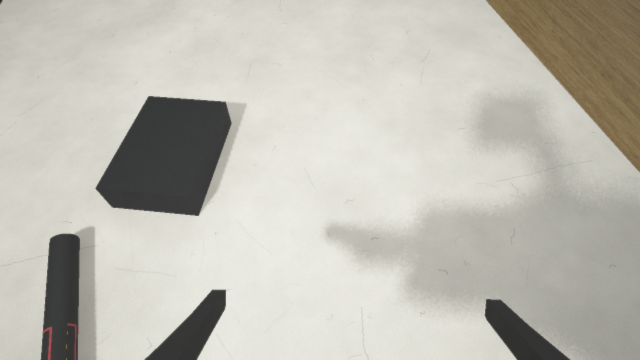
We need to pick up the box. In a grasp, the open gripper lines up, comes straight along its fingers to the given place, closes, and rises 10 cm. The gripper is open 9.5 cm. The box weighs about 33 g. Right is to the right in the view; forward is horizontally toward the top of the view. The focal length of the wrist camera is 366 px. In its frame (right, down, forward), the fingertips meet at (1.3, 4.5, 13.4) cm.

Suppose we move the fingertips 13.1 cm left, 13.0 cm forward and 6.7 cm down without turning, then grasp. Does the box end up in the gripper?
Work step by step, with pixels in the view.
Open fingertips: (94, 150) and (223, 153)
Their height above the table: 1.5 cm
Way in: clear.
The fingers overlap it by 1.5 cm from their tips.
Width at the pads: 6.3 cm
Once gripped, the pads press on it about 5° from head-on.
Weight: about 33 g
Center of mass: (171, 151)
The pads can hold that.
Answer: Yes.
